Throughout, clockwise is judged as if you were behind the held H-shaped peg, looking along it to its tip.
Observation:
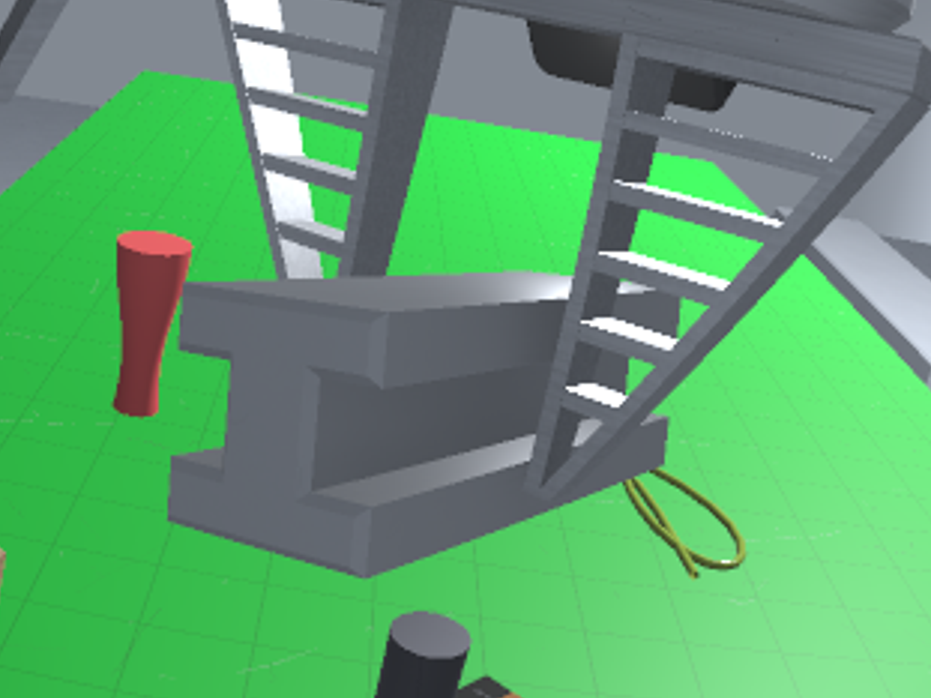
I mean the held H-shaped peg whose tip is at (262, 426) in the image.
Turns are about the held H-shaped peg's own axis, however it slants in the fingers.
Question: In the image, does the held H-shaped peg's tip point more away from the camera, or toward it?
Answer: toward

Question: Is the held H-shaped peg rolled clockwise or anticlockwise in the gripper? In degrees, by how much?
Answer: clockwise, 10°
